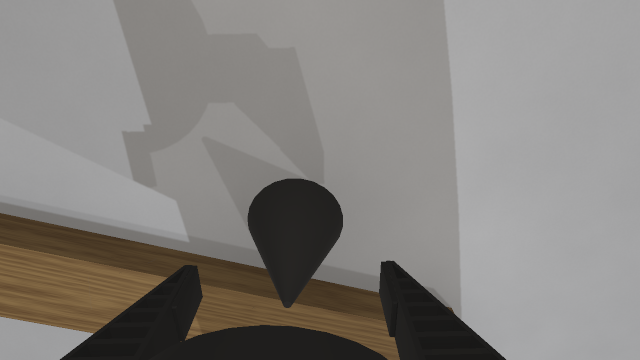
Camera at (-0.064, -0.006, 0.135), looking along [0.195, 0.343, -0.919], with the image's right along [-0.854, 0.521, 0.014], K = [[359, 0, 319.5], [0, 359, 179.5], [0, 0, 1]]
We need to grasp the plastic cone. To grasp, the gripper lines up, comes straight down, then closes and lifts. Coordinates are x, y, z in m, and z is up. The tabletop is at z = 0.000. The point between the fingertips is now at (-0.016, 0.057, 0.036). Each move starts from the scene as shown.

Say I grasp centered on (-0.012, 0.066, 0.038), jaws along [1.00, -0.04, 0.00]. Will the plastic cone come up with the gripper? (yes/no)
no

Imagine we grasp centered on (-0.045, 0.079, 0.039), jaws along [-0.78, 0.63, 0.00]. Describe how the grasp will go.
A finger hits the plastic cone on the way in.

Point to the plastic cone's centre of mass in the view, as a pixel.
(293, 239)

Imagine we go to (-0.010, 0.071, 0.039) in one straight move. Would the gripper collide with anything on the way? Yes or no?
No

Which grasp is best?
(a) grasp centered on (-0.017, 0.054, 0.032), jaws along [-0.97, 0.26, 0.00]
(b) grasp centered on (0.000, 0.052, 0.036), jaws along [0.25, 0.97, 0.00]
(a)

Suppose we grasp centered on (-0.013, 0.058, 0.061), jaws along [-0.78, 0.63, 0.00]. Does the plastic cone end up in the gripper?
No

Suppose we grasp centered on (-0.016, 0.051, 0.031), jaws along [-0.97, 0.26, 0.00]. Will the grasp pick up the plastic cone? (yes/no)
yes

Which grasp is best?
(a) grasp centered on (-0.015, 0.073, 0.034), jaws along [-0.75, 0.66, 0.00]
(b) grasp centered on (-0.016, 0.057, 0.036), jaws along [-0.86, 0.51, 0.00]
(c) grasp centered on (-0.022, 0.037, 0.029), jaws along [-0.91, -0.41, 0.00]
(b)

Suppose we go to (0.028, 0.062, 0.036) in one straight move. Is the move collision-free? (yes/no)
yes
